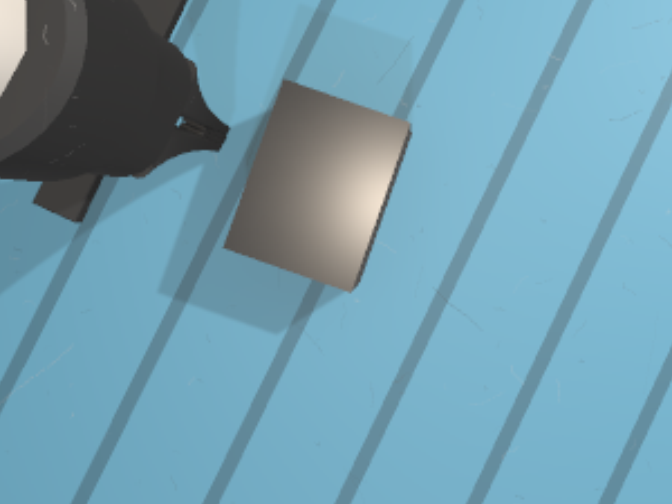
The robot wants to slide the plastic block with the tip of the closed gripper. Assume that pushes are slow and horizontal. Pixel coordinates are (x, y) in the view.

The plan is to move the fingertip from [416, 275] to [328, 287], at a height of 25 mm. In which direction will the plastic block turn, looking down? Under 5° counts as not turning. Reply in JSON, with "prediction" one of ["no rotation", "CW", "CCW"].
{"prediction": "CW"}
